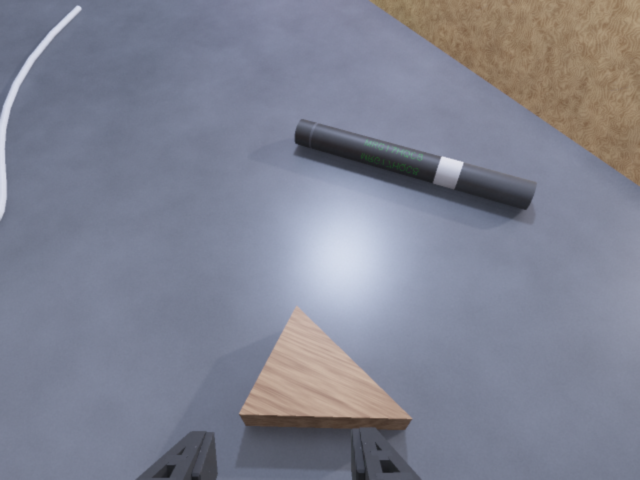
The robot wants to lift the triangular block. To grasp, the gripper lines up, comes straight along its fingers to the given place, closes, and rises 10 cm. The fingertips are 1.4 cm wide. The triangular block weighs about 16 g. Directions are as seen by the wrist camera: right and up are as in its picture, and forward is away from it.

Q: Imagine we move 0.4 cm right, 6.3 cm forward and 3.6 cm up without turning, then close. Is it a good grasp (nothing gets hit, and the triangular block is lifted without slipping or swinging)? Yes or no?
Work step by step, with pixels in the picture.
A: Open fingertips: [260, 294] and [349, 292]
Their height above the table: 2.8 cm
Way in: clear.
Between the pads: nothing. They close 0.6 cm to the side of it.
Answer: No

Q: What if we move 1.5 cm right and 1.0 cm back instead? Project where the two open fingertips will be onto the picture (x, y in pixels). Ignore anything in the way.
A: [265, 471] and [411, 468]

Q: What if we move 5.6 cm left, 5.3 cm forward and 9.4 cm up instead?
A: [107, 151] and [200, 149]
